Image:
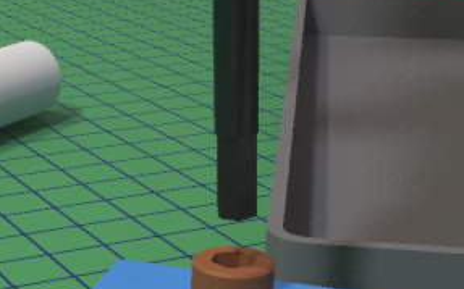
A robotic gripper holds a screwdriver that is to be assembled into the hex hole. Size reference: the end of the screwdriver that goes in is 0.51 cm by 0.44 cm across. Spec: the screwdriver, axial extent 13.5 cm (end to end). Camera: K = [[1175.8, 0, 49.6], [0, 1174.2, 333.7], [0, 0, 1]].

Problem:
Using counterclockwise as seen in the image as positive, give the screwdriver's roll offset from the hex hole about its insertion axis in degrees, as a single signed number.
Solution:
18

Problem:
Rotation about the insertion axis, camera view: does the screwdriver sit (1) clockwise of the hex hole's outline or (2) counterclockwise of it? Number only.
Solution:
2

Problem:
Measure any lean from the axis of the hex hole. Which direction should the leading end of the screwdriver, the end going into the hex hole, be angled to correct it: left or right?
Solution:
left

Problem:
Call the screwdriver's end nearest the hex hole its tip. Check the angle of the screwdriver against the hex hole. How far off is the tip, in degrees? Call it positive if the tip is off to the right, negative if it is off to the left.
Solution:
+4°

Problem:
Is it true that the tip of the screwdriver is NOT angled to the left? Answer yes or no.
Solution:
yes
